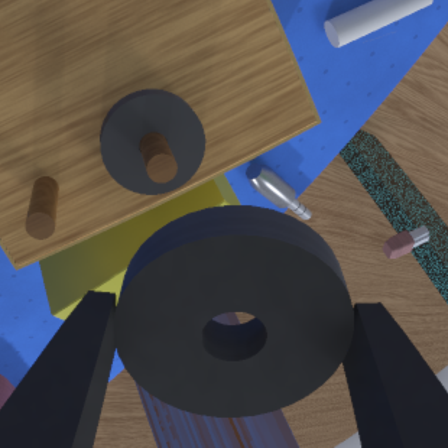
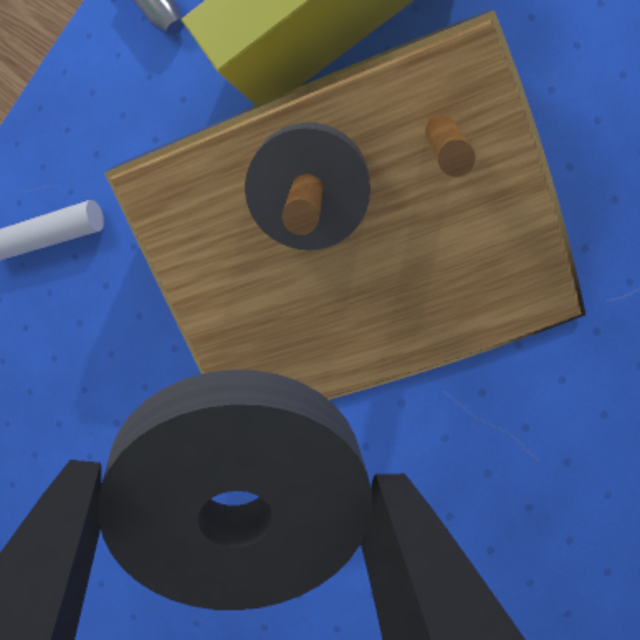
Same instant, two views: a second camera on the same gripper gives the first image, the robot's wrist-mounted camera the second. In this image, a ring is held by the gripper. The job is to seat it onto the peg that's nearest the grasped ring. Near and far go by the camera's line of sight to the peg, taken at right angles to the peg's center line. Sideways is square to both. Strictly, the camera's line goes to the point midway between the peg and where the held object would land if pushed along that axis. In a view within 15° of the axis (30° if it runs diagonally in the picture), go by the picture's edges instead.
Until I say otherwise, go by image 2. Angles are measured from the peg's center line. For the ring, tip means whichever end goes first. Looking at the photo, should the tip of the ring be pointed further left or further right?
It should be pointed further right.

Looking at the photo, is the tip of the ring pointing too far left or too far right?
It's pointing too far left.

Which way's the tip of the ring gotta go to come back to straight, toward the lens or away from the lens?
Toward

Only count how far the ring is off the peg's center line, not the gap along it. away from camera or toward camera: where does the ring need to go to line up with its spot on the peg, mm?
toward camera, 8 mm

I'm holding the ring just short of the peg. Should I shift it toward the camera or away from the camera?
I should shift it toward the camera.
